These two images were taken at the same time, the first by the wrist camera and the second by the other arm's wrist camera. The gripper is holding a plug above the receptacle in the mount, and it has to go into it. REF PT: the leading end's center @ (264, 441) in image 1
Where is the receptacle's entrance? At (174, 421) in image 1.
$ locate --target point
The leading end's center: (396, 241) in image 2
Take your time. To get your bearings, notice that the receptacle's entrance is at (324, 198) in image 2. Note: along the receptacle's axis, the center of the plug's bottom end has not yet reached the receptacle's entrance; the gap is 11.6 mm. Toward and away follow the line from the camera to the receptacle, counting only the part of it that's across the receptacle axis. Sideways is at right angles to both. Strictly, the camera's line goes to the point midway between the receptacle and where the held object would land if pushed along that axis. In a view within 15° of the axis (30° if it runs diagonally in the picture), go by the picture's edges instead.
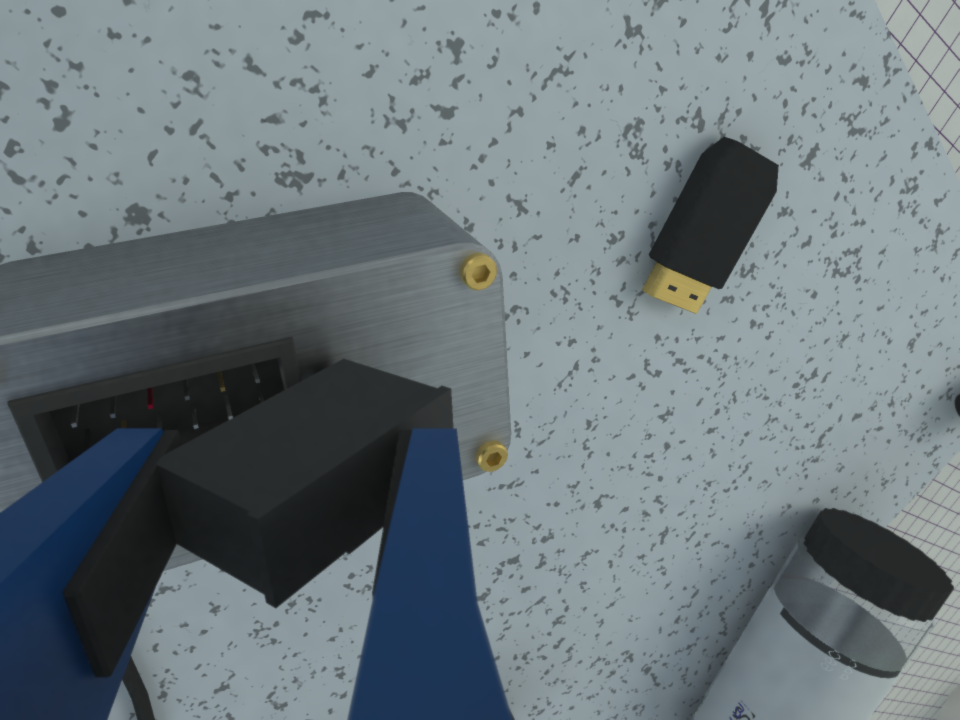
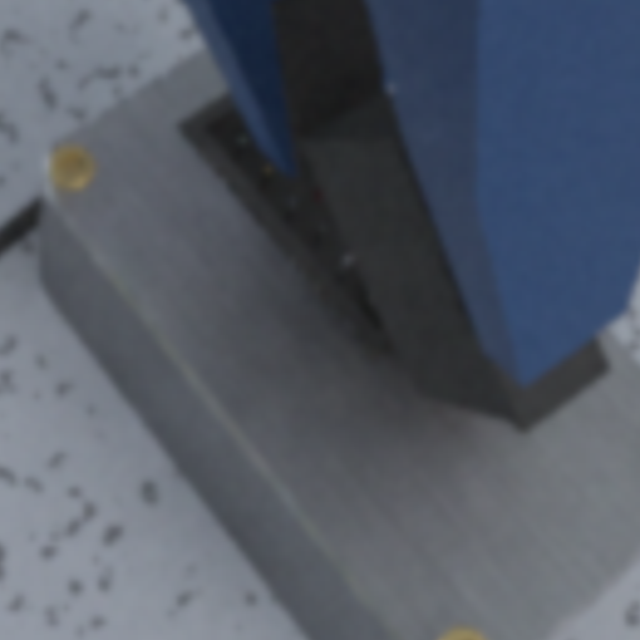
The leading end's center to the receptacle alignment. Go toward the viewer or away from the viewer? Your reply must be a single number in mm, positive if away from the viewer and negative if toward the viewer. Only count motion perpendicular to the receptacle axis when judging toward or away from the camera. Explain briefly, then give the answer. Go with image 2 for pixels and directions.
Image 2: leading end at (396, 241), receptacle at (324, 198)
Image 1: leading end at (264, 441), receptacle at (174, 421)
Let g be the gap along the axis, d the offset away from image 2's camera, and s the offset to the right in image 2
s ≈ 11.5 mm
In image 2 it looks -1.6 mm out along the axis: 0.45 g + 0.89 d - 0.05 s = -1.6
In image 1 it looks 4.9 mm out along the axis: 0.5 g - 0.7 d - 0.5 s = 4.9
Solving: g = 11.5 mm, d = -7.0 mm
So: 7.0
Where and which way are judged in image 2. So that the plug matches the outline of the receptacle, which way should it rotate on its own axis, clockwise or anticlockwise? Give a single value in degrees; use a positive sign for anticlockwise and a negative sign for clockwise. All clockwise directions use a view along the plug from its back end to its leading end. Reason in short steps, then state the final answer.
Across its leading end, its midline runs from (338, 114) to (453, 366)
Matched to the receptacle, that would run from (331, 118) to (460, 361)
So it's rolled about 3° clockwise
So: 3
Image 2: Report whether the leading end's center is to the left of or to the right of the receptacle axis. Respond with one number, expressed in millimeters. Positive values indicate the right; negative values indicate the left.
11.5
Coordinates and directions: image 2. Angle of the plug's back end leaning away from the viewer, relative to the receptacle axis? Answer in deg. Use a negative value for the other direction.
-16
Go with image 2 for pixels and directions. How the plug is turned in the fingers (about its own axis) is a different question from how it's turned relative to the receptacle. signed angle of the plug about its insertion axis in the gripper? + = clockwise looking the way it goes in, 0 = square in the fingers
-3°
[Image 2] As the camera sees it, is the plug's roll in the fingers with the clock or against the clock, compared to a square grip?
against the clock
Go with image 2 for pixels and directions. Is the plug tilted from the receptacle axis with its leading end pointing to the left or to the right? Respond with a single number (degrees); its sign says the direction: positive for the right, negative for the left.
-30
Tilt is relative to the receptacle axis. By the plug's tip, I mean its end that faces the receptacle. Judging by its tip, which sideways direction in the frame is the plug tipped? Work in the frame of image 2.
Left
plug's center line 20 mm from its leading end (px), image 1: (352, 479)
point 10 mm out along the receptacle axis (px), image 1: (176, 452)
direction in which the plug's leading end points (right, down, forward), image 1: [-0.82, -0.23, 0.52]
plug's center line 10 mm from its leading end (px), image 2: (438, 247)
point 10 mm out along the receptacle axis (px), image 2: (337, 168)
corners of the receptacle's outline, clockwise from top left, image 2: (202, 127), (276, 78), (453, 273), (377, 330)
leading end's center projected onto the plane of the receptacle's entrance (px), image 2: (379, 273)
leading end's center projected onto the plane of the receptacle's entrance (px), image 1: (255, 407)
